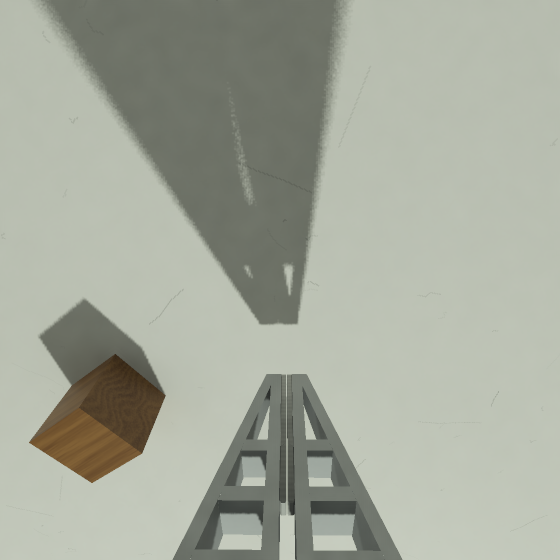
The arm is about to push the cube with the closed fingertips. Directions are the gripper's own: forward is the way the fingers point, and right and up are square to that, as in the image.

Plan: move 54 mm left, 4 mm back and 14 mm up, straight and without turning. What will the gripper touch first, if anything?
Nothing

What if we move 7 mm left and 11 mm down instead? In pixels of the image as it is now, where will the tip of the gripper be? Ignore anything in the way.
(263, 409)
